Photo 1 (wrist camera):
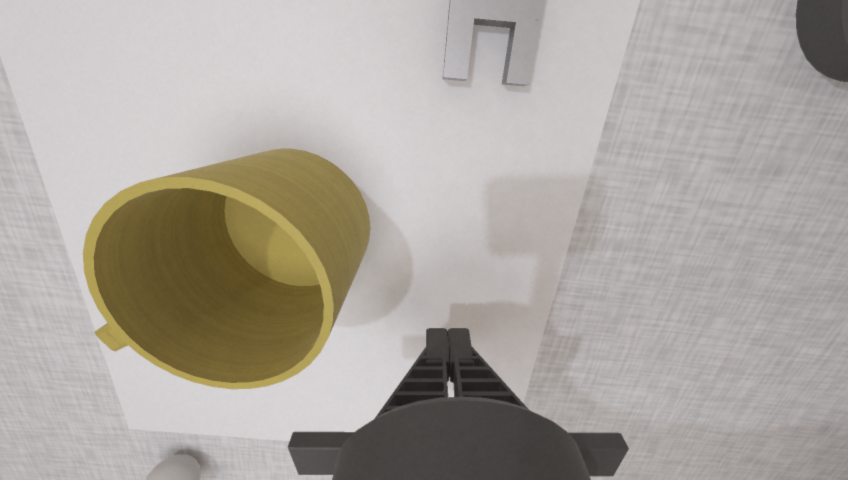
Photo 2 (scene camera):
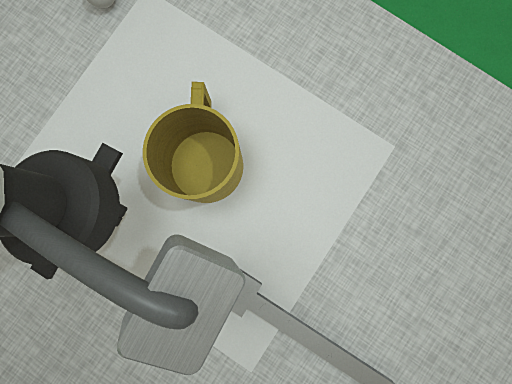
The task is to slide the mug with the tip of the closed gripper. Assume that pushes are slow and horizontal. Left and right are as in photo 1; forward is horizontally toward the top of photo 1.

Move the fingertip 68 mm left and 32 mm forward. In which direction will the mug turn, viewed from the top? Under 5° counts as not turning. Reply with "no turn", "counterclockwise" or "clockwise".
no turn

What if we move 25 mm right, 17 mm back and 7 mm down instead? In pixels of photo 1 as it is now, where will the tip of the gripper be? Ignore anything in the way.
(492, 355)

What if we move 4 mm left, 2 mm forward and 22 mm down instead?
(438, 310)

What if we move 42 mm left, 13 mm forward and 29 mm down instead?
(371, 285)

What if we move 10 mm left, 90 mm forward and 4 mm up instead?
(428, 156)

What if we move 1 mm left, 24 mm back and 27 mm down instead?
(442, 341)

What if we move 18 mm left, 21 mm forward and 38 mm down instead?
(413, 266)
